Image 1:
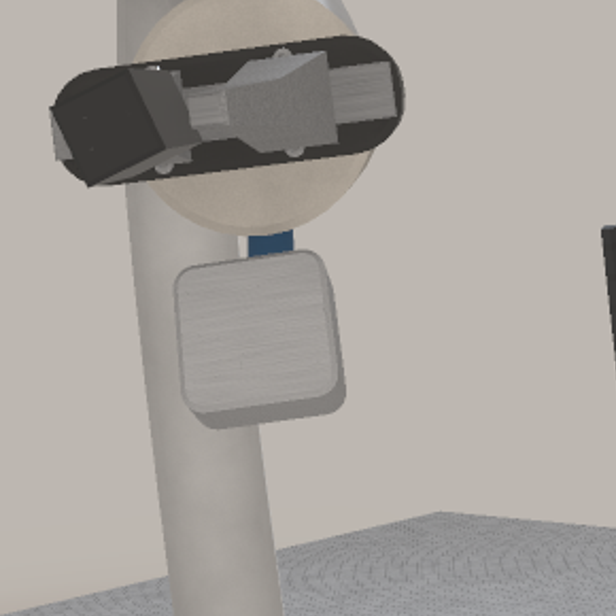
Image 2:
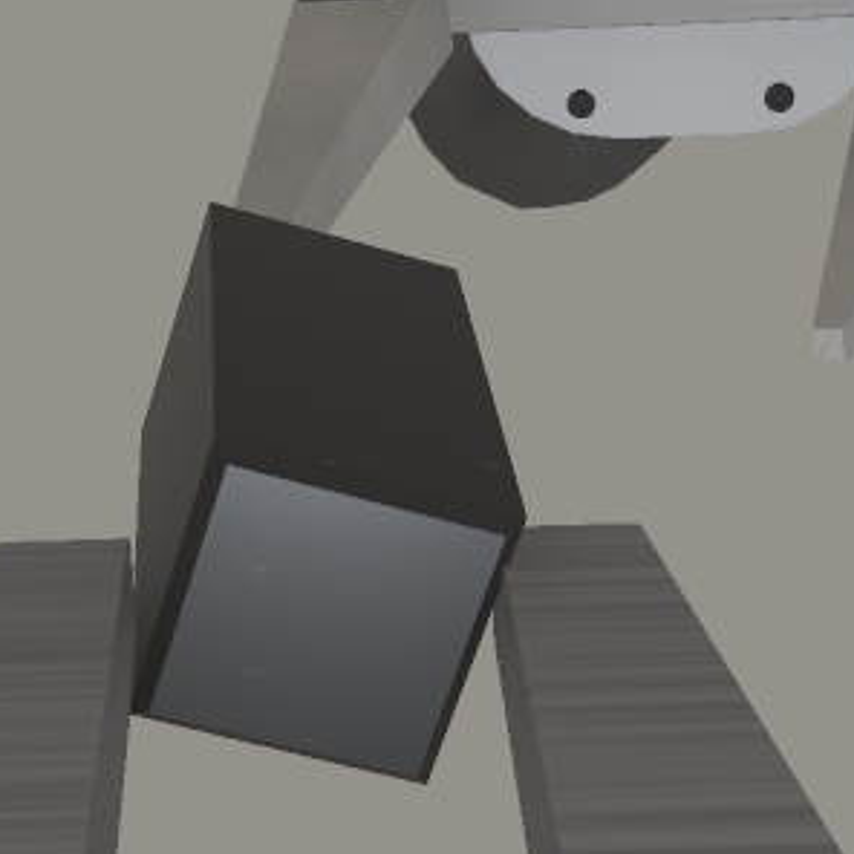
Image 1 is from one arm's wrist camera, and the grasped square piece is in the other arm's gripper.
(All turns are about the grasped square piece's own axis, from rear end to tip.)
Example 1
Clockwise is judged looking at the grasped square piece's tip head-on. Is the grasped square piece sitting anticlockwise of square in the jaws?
yes

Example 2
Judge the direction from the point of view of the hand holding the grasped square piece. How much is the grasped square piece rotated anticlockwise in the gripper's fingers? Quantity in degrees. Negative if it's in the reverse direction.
-18
